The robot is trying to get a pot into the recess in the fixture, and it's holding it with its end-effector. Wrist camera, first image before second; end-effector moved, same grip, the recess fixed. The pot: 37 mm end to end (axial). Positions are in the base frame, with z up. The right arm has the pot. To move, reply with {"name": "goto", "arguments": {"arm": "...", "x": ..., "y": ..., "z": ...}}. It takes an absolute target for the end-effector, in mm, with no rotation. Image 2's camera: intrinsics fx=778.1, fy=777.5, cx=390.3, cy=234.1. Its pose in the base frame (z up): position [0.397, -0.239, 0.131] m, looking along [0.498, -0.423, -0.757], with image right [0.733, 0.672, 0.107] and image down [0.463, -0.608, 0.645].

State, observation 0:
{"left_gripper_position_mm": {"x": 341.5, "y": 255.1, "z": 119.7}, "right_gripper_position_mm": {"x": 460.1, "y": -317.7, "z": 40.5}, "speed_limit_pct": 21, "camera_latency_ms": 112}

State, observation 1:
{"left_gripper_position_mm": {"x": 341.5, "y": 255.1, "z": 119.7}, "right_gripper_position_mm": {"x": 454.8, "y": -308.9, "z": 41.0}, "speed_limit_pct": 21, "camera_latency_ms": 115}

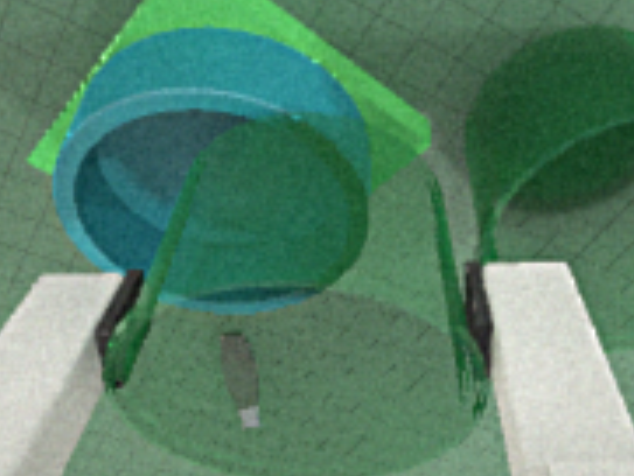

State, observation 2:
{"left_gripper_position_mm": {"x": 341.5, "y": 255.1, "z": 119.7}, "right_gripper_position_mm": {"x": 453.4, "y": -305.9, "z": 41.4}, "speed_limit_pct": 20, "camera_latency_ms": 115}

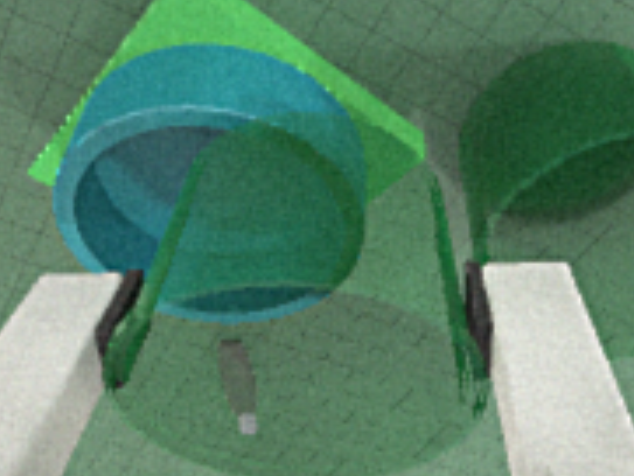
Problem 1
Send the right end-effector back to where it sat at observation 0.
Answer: {"name": "goto", "arguments": {"arm": "right", "x": 460.1, "y": -317.7, "z": 40.5}}
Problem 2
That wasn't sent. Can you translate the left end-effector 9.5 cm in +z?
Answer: {"name": "goto", "arguments": {"arm": "left", "x": 341.5, "y": 255.1, "z": 214.7}}
